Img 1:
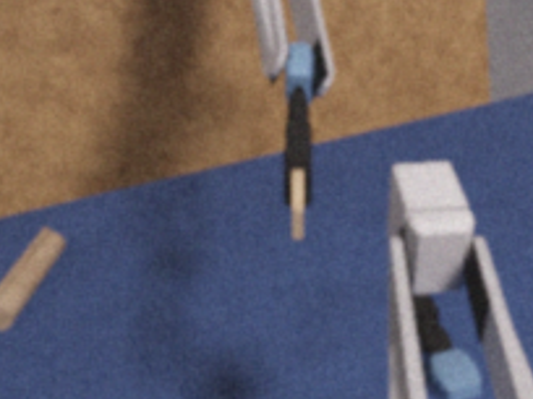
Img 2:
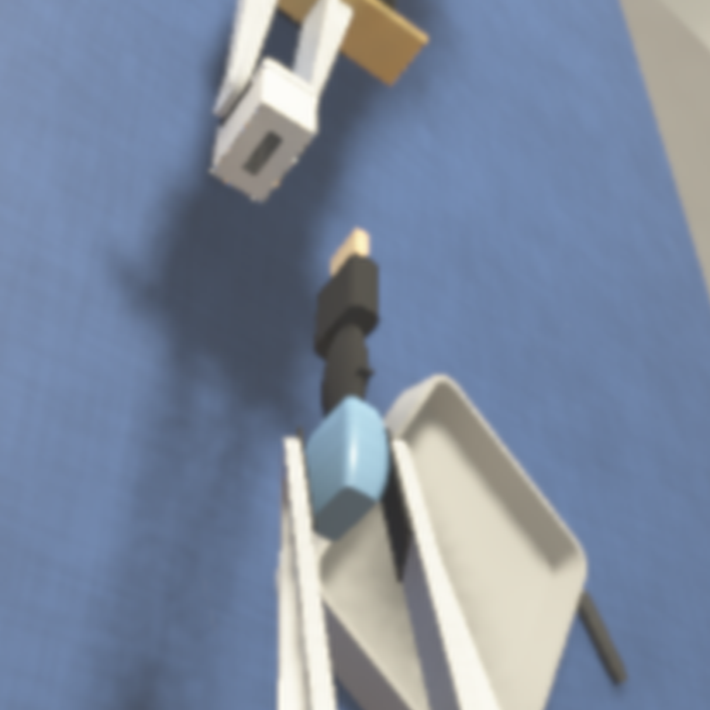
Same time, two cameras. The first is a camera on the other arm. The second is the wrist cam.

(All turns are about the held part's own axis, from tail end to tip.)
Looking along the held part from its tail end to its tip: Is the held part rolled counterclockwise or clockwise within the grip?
Clockwise
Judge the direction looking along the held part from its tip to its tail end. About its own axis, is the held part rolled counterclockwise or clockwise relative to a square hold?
Counterclockwise
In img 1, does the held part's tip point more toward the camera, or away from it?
Toward
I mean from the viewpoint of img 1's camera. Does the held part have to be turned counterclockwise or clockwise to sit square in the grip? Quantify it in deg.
Clockwise, 29°
